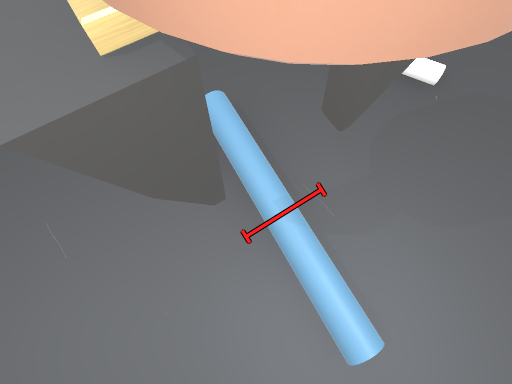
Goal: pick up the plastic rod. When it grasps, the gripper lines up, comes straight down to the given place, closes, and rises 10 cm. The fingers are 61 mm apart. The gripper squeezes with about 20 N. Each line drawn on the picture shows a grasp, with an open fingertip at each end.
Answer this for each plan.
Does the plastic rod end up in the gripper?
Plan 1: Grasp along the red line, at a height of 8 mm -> Yes
